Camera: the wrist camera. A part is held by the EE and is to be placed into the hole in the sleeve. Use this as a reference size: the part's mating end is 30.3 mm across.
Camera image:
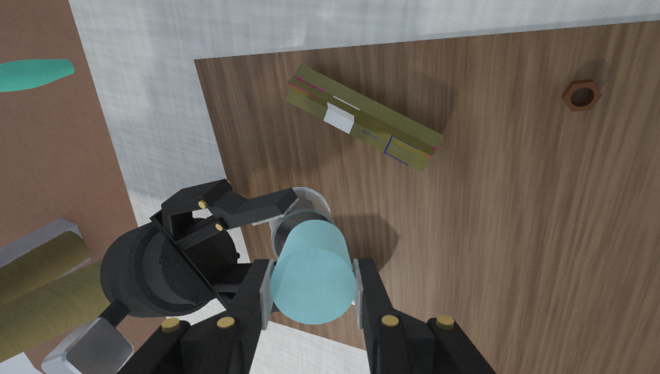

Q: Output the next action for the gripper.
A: Tilt the part's rear end 9 degrees to the right, pivoting on its leading end. Move the part 3.6 mm to the left. Then push it straight in.
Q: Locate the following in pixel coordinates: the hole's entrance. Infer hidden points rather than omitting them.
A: (305, 241)
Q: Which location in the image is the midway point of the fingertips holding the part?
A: (314, 275)
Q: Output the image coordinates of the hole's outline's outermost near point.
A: (297, 212)
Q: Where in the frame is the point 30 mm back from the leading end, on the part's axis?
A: (313, 281)
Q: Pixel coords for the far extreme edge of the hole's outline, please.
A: (313, 268)
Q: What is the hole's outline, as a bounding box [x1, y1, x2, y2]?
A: [274, 211, 336, 270]
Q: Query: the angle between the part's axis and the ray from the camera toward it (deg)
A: 25 degrees
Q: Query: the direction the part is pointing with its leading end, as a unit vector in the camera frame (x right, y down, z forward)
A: [0.00, -0.28, 0.96]
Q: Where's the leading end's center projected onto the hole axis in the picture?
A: (308, 249)
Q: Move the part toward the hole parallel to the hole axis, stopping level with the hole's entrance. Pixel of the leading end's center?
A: (313, 240)
